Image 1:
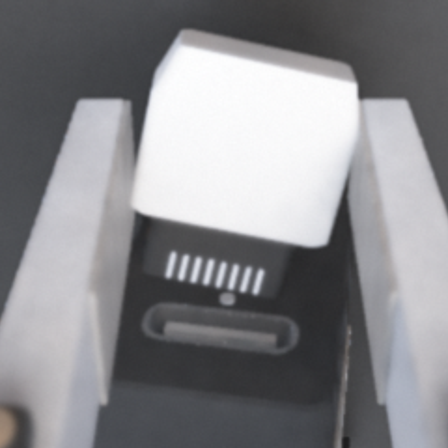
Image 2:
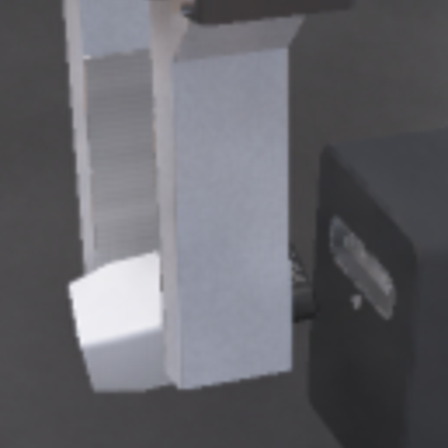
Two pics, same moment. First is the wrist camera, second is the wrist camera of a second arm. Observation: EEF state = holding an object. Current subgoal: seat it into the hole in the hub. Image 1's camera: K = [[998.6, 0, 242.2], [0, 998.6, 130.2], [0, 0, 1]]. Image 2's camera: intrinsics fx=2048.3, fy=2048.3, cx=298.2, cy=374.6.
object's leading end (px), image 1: (211, 278)
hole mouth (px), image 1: (220, 327)
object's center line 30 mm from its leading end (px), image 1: (265, 64)
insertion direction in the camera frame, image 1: [0.00, 0.84, 0.54]
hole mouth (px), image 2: (361, 266)
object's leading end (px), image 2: (305, 278)
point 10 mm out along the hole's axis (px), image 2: (293, 278)
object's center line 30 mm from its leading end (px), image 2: (89, 335)
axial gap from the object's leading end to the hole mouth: 8.8 mm
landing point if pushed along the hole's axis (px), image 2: (364, 268)
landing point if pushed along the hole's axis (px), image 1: (212, 328)

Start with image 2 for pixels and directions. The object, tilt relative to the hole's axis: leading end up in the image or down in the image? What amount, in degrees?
up, 5 degrees

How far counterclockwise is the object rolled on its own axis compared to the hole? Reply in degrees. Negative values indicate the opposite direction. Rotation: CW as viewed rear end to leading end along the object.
10

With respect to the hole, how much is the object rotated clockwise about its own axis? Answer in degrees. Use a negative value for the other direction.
-10

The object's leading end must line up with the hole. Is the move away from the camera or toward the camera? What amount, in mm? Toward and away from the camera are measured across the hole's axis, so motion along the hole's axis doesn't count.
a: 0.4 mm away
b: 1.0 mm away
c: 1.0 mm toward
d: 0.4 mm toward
b

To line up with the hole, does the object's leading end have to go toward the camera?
no

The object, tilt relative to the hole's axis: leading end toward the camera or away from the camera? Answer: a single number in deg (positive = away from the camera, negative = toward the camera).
-17

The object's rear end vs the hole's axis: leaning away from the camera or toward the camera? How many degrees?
away, 17 degrees

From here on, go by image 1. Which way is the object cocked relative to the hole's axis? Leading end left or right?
left

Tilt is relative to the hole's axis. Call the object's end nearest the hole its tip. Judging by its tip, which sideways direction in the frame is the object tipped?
Left
